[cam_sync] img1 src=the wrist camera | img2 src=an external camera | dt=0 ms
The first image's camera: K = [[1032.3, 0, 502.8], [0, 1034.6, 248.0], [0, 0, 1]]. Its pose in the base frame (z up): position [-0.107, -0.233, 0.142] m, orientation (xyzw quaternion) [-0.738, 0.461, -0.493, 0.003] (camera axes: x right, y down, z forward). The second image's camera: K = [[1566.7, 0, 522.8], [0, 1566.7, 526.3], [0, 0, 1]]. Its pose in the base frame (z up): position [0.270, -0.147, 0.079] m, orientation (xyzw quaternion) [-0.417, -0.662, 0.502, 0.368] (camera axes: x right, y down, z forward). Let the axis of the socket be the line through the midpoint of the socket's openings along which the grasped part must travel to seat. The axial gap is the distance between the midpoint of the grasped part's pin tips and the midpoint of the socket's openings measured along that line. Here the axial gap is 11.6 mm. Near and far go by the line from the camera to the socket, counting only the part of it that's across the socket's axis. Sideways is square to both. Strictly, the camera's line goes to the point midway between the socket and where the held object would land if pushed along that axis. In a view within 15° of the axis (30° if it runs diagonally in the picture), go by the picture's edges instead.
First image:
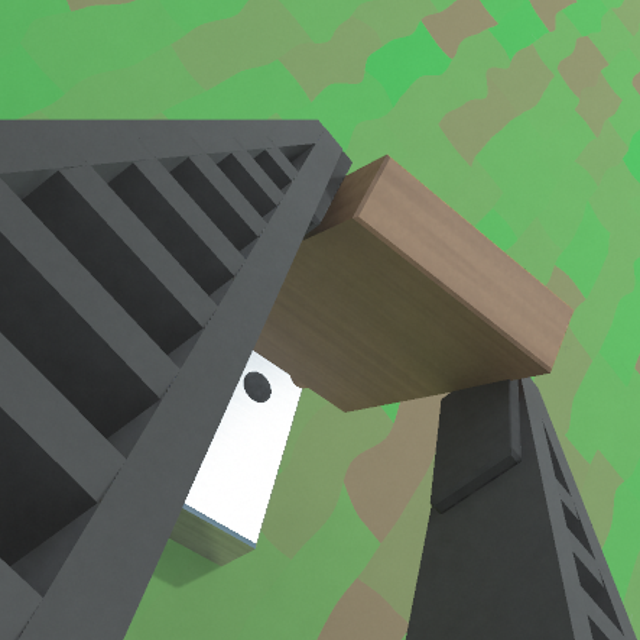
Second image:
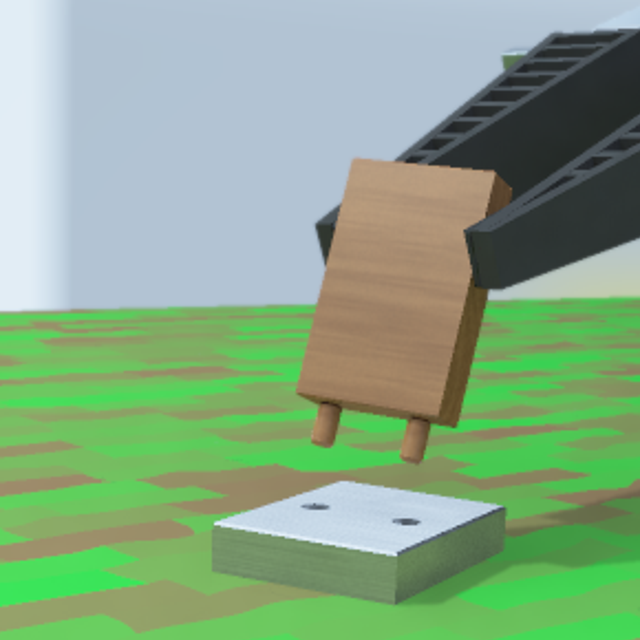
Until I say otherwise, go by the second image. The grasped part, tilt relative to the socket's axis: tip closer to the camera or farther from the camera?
Closer
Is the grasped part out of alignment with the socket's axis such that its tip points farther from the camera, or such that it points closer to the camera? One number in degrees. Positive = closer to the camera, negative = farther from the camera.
17
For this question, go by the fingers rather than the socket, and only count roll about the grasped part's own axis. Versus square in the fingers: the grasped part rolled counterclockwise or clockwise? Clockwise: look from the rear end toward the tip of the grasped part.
Counterclockwise
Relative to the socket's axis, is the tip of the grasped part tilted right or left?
Left
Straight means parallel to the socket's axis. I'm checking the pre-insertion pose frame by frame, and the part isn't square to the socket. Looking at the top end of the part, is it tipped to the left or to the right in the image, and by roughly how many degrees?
To the right, about 11°
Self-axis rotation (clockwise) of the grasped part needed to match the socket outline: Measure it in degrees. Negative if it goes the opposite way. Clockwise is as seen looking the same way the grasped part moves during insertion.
-1
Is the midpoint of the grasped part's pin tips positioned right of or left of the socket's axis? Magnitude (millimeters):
0.3 mm right
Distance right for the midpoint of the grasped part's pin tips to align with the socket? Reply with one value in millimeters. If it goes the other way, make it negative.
-0.3
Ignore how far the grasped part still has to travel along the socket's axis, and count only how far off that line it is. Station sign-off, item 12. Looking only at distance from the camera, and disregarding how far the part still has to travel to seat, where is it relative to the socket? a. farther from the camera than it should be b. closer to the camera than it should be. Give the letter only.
a
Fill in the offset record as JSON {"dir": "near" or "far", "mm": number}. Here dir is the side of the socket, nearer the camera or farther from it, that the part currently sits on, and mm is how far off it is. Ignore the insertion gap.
{"dir": "far", "mm": 2.6}
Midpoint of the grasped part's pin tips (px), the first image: [252, 341]
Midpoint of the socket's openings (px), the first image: [209, 356]
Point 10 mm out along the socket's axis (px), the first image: [245, 330]
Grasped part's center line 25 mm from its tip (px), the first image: [331, 314]
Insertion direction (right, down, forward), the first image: [-0.72, 0.46, 0.51]
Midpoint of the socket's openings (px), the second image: [360, 514]
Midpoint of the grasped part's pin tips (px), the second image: [365, 453]
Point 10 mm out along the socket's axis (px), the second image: [362, 464]
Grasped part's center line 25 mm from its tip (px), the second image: [394, 331]
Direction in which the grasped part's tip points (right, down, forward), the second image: [-0.22, 0.97, -0.09]
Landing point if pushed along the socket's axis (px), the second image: [362, 511]
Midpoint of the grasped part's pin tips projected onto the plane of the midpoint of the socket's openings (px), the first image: [209, 370]
